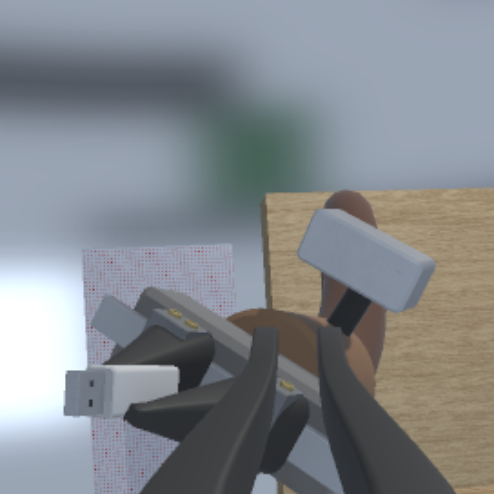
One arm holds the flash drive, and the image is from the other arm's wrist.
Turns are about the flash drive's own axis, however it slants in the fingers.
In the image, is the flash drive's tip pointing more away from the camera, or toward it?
toward
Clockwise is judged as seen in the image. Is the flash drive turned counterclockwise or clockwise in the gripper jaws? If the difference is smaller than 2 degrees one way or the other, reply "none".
counterclockwise
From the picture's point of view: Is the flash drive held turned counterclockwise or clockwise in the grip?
counterclockwise
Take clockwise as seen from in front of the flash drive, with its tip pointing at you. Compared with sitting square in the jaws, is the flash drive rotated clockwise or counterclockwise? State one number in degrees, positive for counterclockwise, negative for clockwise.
28
